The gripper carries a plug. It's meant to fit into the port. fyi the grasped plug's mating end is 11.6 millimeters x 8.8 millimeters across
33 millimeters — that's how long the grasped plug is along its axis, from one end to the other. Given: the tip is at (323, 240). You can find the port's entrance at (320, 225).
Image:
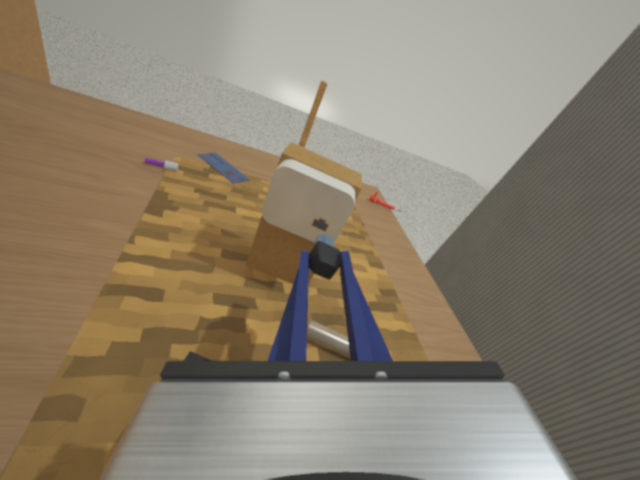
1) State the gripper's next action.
Swing the plug's tail end 8.1° to the left and 3.9° further from the camera, pivoting on its tip. Roll it 6.6° anticlockwise, as seen from its tail end. Move the plug 5.2 mm to the left and 5.5 mm further from the camera. Then slide it straight in.
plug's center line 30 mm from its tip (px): (325, 267)
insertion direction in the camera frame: [0.15, -0.56, 0.81]
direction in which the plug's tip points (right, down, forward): [0.00, -0.54, 0.84]
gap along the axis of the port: 27.0 mm
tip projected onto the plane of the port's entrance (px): (328, 220)
